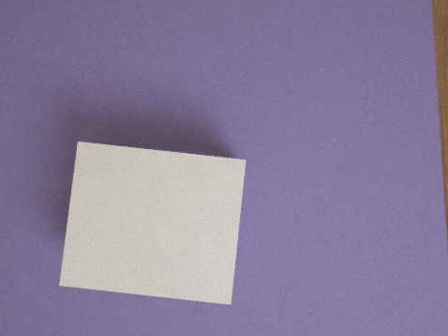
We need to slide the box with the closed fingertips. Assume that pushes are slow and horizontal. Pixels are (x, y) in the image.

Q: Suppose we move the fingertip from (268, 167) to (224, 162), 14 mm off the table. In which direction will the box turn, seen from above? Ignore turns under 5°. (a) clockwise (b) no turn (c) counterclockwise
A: c
